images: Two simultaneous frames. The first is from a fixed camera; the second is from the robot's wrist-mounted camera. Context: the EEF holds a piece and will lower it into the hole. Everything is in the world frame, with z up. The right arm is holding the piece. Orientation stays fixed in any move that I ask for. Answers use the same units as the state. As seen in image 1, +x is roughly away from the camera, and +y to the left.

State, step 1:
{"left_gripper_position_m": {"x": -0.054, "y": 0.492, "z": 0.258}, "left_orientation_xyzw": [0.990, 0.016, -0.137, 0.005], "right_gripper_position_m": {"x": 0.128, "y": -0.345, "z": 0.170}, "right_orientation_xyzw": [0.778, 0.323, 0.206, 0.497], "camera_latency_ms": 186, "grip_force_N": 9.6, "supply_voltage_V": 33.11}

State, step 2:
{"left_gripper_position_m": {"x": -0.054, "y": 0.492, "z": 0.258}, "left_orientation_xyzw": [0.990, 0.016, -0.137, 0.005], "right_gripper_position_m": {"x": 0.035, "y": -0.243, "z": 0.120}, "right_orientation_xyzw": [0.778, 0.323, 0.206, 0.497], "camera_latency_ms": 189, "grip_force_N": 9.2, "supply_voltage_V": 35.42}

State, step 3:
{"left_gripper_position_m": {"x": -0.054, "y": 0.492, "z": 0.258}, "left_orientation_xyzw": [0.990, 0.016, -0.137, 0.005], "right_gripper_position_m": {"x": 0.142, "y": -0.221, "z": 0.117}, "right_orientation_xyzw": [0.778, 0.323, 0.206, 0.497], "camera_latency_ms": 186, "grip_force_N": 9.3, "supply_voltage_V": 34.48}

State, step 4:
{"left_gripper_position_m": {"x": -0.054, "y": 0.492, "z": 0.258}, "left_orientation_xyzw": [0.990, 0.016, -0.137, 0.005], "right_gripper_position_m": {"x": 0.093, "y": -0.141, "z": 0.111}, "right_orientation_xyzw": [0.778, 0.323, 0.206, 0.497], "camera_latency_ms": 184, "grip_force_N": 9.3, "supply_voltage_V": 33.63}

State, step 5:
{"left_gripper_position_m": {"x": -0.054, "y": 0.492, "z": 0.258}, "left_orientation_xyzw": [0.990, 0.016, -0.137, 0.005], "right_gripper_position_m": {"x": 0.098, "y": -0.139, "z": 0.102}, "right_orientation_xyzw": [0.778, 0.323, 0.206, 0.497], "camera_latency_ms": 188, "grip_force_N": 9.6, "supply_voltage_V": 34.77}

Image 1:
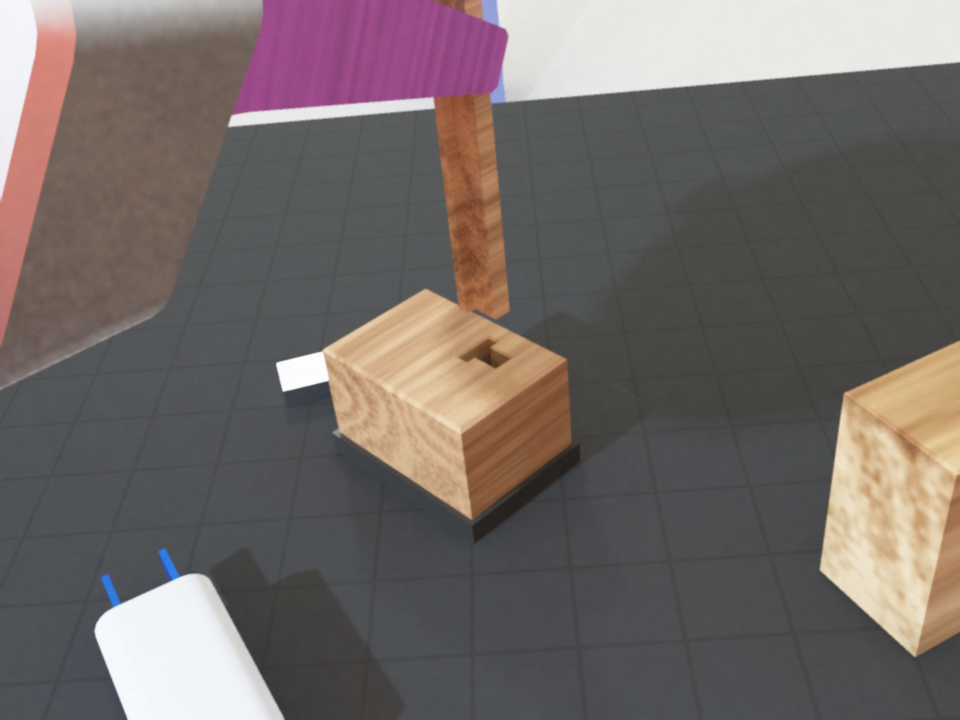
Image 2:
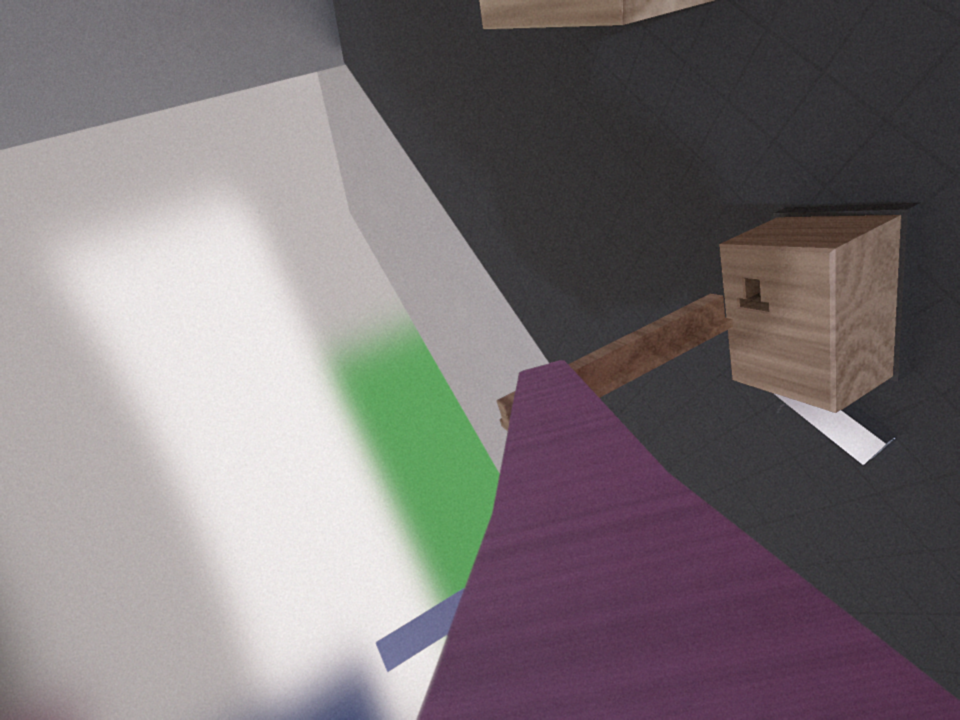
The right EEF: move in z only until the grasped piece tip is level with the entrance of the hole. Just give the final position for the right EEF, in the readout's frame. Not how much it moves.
{"x": 0.098, "y": -0.139, "z": 0.090}
